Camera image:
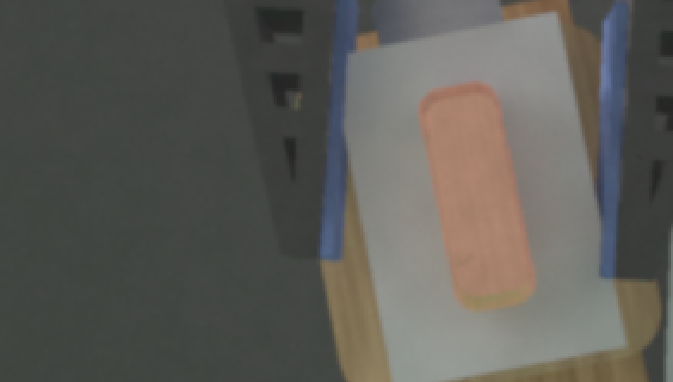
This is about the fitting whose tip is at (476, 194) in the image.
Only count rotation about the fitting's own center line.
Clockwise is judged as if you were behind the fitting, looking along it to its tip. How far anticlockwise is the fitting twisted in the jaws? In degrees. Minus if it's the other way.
-15
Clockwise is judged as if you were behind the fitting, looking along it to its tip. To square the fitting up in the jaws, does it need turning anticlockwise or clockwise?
Anticlockwise
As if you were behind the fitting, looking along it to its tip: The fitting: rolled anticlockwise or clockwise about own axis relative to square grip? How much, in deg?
15 degrees clockwise
